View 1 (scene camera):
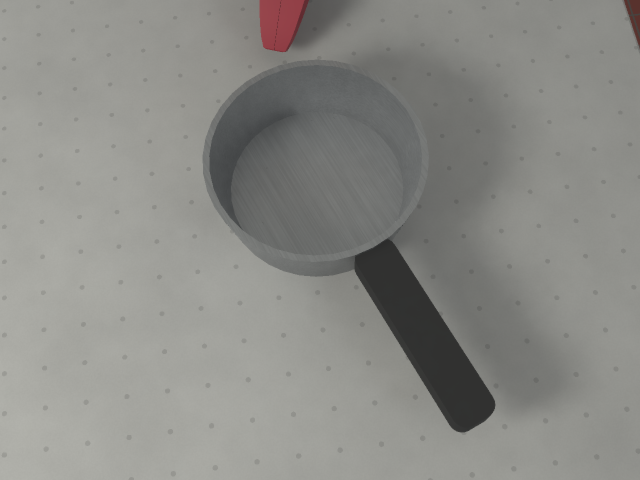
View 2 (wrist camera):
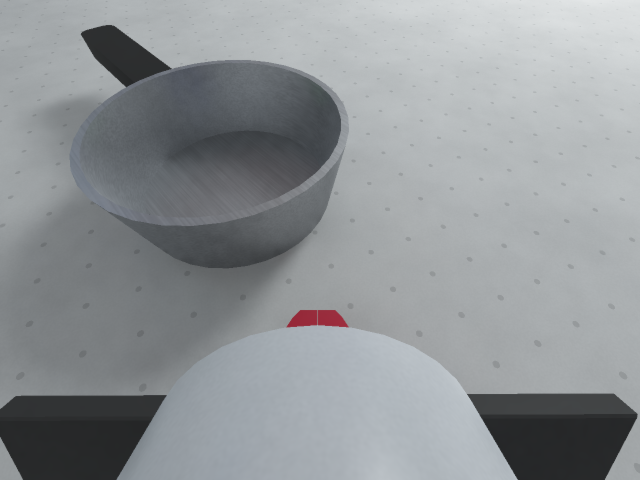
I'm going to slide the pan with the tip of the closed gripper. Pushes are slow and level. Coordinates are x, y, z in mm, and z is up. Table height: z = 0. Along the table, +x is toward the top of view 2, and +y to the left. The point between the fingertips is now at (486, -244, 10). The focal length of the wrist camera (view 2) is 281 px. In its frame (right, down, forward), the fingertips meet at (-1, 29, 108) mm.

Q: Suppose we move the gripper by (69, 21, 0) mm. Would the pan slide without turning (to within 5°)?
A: No

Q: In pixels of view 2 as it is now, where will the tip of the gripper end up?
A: (277, 186)

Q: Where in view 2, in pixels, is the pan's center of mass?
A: (223, 159)

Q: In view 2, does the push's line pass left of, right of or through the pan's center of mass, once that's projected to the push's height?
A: Right of it
